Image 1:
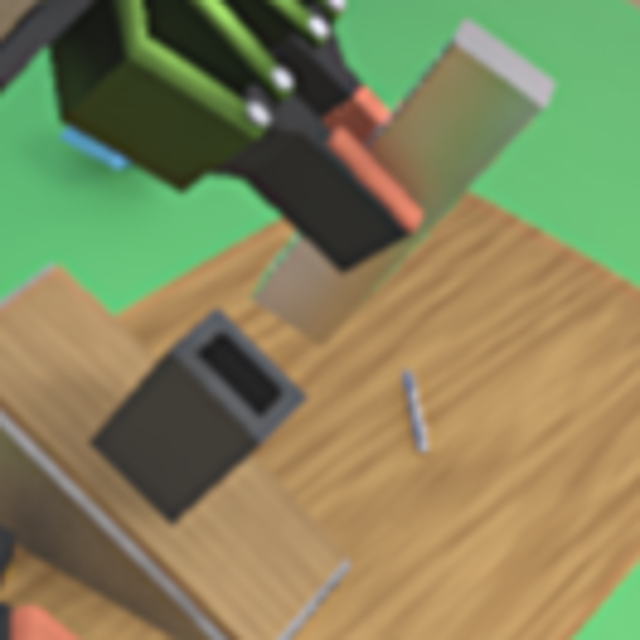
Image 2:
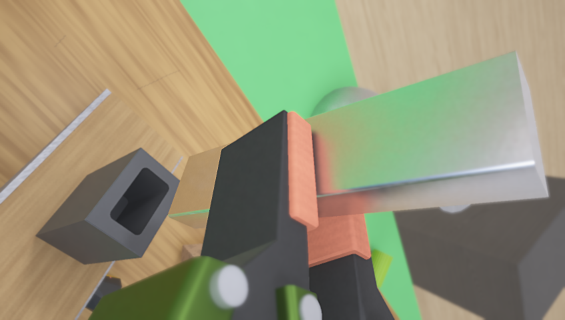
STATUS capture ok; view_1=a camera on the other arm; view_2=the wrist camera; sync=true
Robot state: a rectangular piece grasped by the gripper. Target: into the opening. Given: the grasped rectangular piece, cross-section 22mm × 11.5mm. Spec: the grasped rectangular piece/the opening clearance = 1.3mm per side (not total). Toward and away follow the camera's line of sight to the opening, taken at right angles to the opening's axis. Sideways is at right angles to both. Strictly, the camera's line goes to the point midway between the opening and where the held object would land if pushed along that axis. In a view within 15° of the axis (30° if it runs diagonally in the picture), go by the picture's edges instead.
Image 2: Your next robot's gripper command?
Swing the rectangular piece's tail end 3° toward the top of the picture, pivoting on its leading end. Turn it 13° clockwise, as seen from its tail end. Move the rectangular piece 3 mm toward the top of the picture. Then push it straight in.
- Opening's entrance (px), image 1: (240, 373)
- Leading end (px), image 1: (294, 309)
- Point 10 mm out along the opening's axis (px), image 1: (259, 354)
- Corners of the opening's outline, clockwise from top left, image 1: (193, 353), (222, 328), (286, 393), (259, 419)
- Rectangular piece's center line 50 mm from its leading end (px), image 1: (397, 188)
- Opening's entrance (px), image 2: (141, 200)
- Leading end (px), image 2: (193, 191)
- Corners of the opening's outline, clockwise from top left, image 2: (144, 165), (171, 186), (138, 237), (107, 215)
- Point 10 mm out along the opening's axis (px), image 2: (155, 195)
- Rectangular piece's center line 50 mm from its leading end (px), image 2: (314, 166)
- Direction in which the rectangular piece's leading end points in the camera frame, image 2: [-0.74, 0.18, 0.64]
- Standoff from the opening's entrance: 32 mm
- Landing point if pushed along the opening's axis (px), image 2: (143, 206)
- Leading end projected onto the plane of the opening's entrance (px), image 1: (232, 372)
